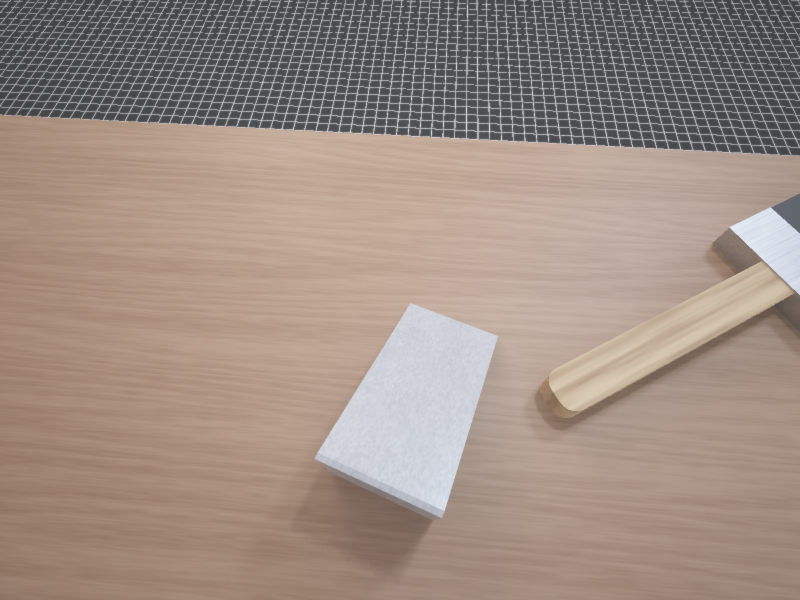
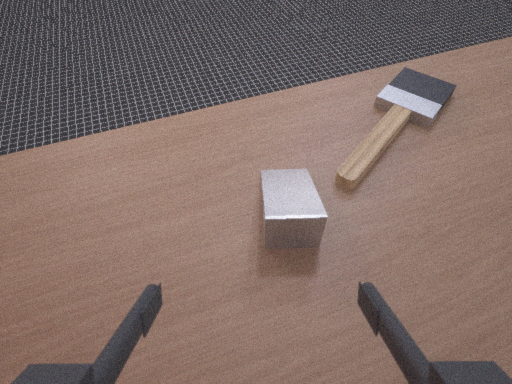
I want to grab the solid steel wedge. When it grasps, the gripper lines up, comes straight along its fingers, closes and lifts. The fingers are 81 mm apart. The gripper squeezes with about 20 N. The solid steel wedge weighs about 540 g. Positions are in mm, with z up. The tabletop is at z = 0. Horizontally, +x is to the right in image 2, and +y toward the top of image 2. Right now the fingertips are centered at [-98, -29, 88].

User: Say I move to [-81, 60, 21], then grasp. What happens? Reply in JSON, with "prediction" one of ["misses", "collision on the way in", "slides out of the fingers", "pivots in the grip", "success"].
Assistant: {"prediction": "success"}
